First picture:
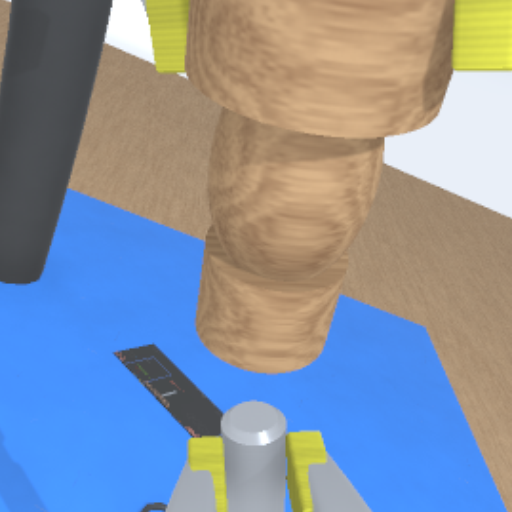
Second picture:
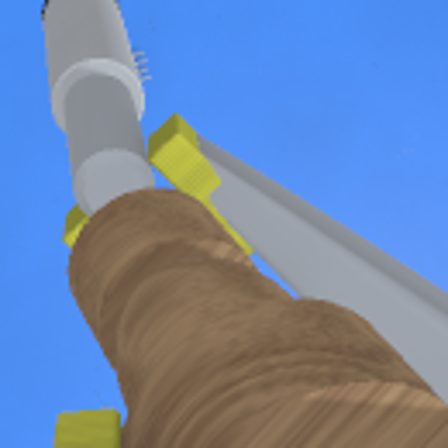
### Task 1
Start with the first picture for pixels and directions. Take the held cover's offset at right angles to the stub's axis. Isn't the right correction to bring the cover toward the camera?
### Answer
No
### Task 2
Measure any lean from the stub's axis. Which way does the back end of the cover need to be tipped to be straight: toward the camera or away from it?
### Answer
The back end needs to be tipped away from the camera.
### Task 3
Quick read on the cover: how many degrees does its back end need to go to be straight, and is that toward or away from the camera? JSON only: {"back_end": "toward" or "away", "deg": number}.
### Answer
{"back_end": "away", "deg": 7}
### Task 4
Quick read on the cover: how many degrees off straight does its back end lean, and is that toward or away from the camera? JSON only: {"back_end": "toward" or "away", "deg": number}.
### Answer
{"back_end": "toward", "deg": 7}
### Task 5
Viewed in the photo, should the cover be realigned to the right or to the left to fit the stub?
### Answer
Left
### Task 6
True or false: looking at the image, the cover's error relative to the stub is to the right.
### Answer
True
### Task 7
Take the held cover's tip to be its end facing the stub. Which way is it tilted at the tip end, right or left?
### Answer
left
